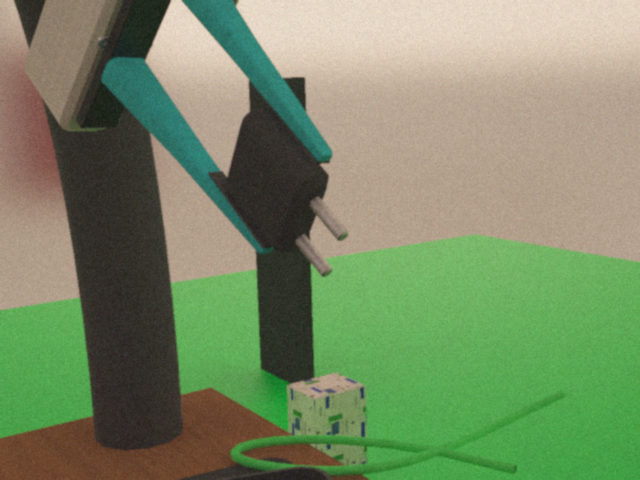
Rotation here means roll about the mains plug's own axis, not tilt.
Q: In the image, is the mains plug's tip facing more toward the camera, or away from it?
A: Toward
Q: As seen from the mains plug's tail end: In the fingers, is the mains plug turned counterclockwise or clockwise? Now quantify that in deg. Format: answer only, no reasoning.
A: 17° clockwise
